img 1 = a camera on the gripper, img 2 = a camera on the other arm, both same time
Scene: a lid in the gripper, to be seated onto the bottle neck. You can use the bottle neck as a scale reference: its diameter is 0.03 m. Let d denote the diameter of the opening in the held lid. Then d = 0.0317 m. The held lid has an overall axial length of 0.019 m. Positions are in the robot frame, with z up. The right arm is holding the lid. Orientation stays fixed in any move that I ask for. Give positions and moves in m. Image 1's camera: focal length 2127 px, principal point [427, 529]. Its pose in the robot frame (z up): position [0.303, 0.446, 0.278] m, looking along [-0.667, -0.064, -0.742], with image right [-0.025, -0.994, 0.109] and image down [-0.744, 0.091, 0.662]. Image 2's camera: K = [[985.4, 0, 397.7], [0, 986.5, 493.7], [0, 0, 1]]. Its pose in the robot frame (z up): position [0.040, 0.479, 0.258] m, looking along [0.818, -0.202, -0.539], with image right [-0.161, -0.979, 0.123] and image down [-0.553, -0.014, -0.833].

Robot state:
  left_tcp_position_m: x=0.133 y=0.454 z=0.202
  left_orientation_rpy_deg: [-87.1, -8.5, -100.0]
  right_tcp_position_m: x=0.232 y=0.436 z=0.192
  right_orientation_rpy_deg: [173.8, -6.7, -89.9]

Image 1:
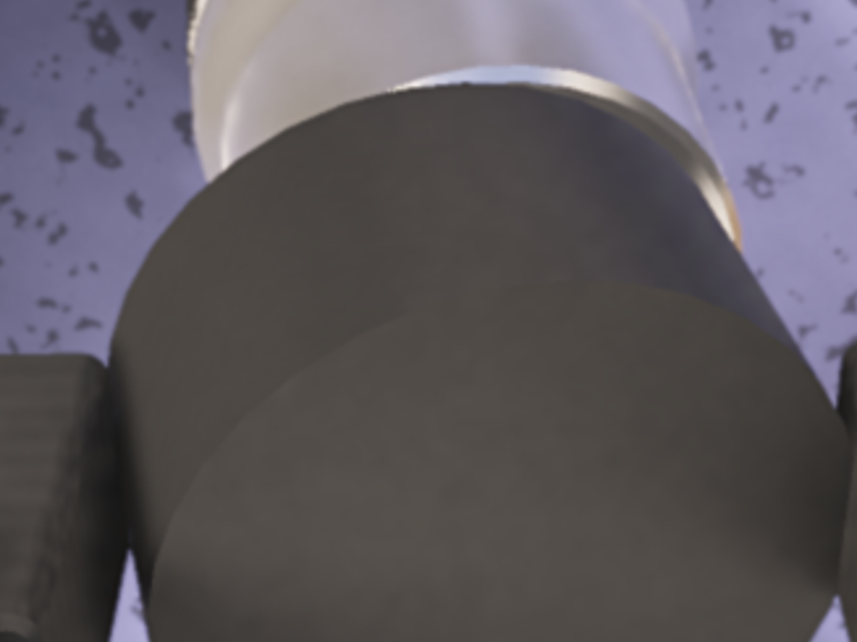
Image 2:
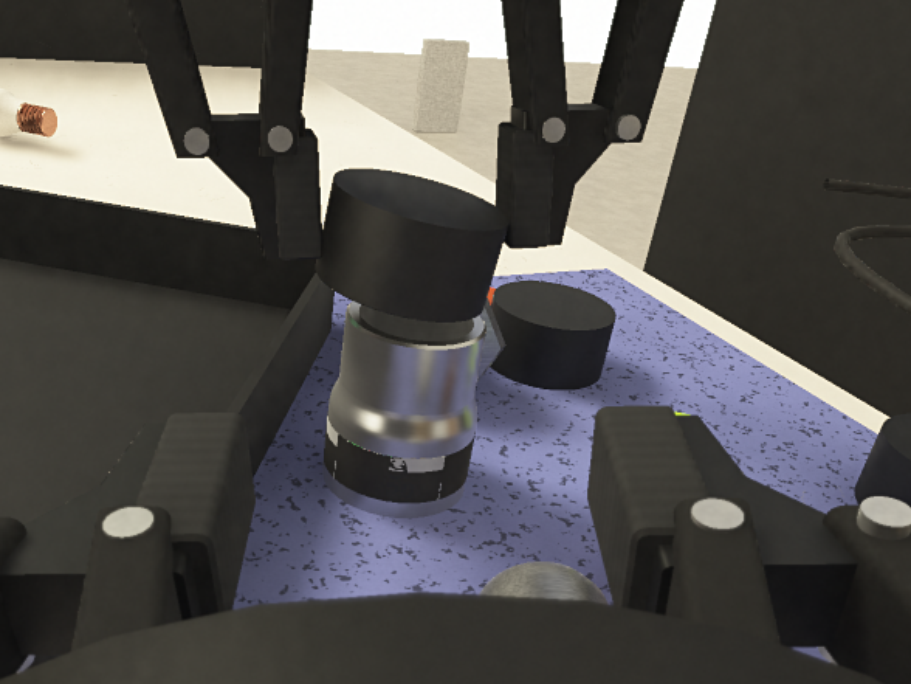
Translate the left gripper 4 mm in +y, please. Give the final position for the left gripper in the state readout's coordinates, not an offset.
x=0.133 y=0.458 z=0.202
